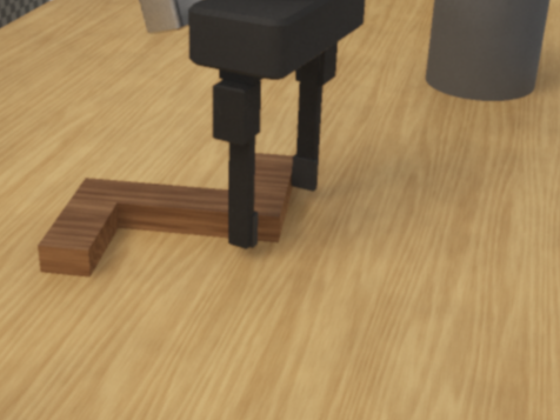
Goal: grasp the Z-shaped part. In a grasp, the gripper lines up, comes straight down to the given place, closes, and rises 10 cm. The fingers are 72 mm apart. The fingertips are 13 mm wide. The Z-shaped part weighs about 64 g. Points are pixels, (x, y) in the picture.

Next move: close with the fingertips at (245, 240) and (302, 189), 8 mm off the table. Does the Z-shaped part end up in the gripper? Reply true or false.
false
